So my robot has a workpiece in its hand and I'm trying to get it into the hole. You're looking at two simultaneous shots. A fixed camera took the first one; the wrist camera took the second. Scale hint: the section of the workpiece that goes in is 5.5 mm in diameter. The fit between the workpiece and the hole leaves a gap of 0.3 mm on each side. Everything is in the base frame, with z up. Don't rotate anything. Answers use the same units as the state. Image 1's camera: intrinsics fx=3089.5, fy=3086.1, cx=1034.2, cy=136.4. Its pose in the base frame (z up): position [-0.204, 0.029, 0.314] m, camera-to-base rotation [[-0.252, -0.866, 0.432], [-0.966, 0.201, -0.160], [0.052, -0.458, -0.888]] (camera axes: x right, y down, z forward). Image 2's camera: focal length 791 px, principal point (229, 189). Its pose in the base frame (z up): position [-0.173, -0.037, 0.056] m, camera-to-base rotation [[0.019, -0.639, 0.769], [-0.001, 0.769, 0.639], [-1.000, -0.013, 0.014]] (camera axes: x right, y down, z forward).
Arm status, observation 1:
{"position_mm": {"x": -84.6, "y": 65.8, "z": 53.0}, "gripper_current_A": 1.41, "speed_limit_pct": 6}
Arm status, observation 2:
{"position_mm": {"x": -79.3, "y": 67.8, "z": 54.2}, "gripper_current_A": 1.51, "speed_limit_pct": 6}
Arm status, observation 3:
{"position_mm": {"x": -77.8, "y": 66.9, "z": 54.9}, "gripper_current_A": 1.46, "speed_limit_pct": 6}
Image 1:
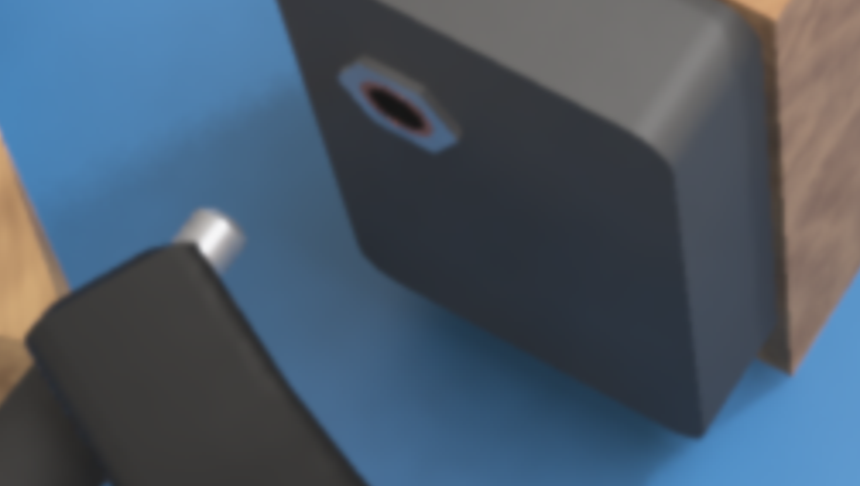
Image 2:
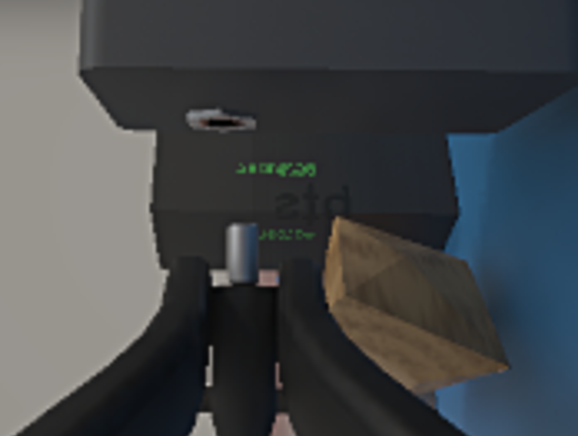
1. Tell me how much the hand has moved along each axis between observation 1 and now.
{"x": 6.8, "y": 1.1, "z": 1.9}
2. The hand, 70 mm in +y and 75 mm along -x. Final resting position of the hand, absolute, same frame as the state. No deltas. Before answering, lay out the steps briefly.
Now at {"x": -77.8, "y": 66.9, "z": 54.9}
Move by {"x": -75.0, "y": 70.0, "z": 0.0}
x: -77.8 - 75.0 = -152.8
y: 66.9 + 70.0 = 136.9
z: 54.9 + 0.0 = 54.9
Answer: {"x": -152.8, "y": 136.9, "z": 54.9}
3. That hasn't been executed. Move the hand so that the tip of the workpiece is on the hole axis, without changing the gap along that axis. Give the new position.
{"x": -83.6, "y": 60.7, "z": 58.8}
